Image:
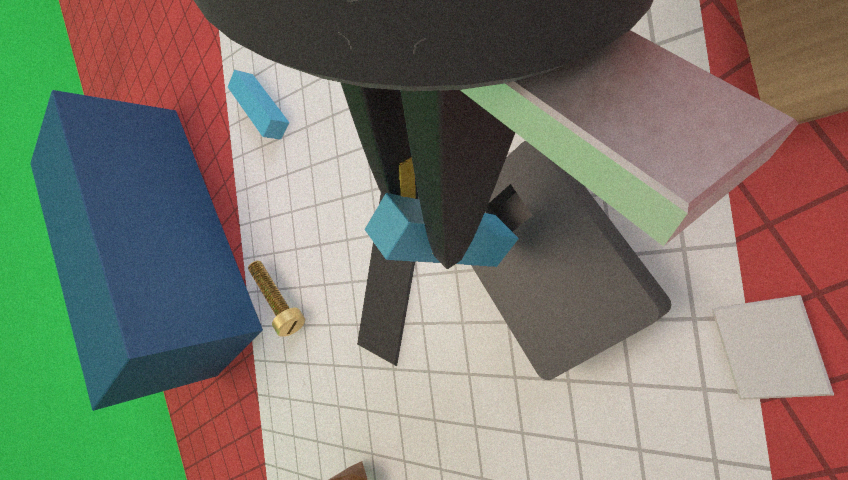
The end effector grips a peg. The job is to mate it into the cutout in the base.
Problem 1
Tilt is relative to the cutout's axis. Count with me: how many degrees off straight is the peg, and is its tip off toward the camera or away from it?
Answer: 4 degrees, toward the camera.
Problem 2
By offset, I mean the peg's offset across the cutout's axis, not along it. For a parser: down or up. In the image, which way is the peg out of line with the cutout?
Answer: down
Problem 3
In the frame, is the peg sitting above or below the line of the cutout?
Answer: Below
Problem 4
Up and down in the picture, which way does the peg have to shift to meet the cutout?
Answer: Up
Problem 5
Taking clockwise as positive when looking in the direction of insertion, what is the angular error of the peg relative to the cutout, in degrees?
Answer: -15°
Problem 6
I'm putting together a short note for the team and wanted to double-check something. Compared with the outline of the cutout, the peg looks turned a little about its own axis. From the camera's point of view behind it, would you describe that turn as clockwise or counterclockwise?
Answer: Counterclockwise
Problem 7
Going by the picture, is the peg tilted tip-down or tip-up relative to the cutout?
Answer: tip-down
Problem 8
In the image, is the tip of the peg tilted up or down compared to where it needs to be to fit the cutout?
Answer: down
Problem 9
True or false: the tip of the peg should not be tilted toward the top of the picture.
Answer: False
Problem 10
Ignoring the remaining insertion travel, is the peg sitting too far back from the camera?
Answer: No.
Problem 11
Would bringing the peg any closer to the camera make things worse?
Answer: Yes
